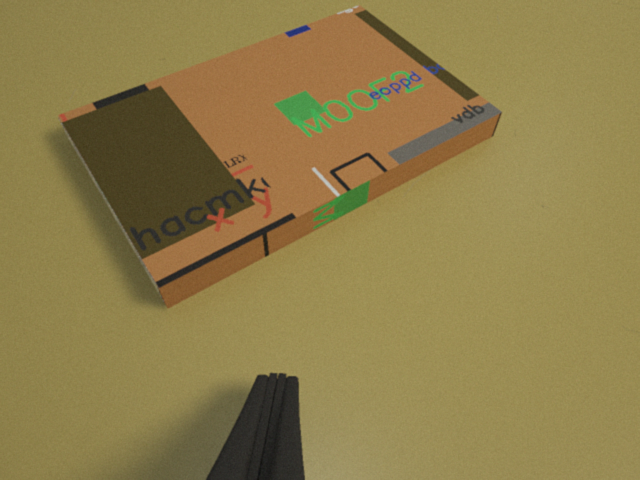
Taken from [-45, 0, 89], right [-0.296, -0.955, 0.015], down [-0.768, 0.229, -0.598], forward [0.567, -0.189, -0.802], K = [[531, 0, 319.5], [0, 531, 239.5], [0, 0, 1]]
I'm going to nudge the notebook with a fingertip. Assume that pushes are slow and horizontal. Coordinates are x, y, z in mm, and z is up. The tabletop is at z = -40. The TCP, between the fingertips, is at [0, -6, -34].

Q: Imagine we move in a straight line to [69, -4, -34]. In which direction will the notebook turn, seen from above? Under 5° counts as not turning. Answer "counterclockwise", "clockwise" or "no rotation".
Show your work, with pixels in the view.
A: The push goes from [277, 399] to [214, 191].
In the view, it goes mostly up.
The center of mass is at [283, 126].
The push's line passes left of the center of mass.
Pushing up, left of the center of mass, turns it clockwise.
Answer: clockwise
